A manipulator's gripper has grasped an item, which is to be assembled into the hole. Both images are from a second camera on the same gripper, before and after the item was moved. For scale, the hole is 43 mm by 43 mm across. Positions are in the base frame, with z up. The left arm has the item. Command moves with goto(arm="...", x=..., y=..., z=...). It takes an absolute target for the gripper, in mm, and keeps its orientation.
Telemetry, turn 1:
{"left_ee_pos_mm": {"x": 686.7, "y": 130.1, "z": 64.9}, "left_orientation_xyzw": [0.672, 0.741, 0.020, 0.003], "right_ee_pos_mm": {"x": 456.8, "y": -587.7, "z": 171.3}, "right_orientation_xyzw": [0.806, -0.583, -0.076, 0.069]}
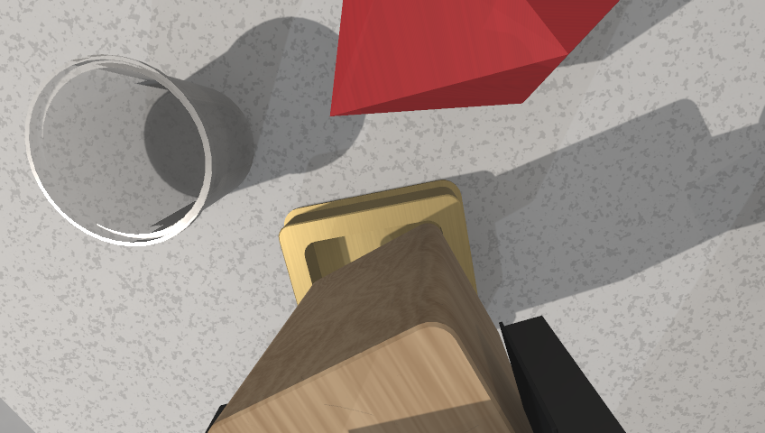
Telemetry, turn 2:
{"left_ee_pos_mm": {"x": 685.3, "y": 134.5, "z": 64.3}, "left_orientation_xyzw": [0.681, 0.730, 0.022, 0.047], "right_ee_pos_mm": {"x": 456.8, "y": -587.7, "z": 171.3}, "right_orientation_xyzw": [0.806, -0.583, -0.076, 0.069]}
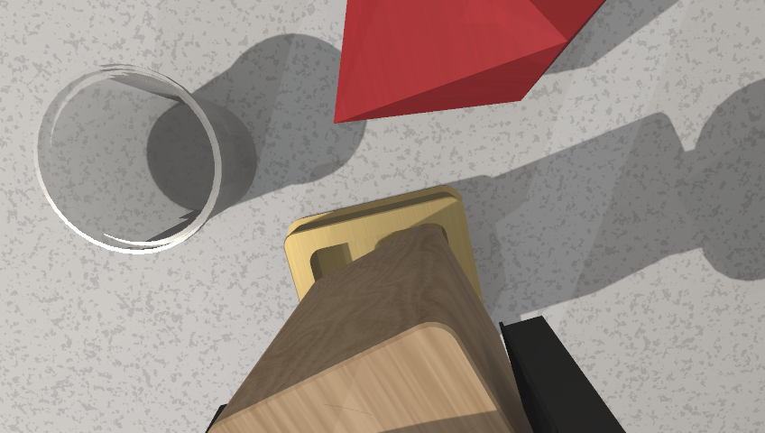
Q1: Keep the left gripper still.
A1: goto(arm="left", x=685.3, y=134.5, z=64.3)

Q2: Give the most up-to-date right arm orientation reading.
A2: [0.806, -0.583, -0.076, 0.069]
